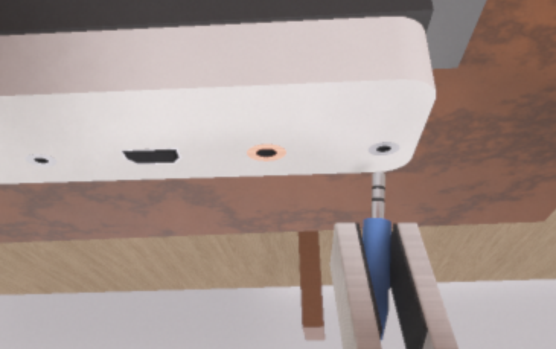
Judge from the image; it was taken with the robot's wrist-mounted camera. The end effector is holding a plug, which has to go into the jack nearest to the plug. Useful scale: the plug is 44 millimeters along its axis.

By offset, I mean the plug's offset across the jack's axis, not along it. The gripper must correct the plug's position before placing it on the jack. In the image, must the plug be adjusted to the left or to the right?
To the right
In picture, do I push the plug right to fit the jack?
Yes
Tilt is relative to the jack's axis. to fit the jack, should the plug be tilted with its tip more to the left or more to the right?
left
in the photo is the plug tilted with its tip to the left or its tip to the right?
right
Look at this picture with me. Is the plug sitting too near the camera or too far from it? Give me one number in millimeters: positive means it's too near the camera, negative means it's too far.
-6.4 mm
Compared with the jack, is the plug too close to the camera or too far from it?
Too far
